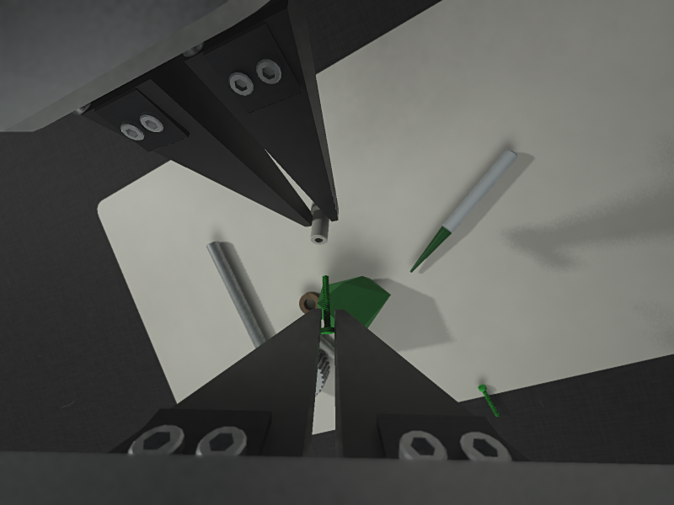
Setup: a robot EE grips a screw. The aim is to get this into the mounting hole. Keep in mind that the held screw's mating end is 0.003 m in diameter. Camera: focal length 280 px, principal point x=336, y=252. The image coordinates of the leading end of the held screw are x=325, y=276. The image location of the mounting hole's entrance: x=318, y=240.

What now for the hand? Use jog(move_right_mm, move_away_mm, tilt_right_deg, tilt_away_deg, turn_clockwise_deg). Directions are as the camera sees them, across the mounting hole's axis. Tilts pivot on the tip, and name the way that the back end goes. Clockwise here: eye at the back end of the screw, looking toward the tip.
jog(-4.6, 7.4, -7, -8, 0)
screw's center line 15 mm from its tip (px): x=326, y=311
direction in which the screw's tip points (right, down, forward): [-0.05, -0.92, 0.38]
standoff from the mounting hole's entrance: 22.9 mm
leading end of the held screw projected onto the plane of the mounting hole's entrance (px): x=329, y=232
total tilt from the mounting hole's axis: 11°
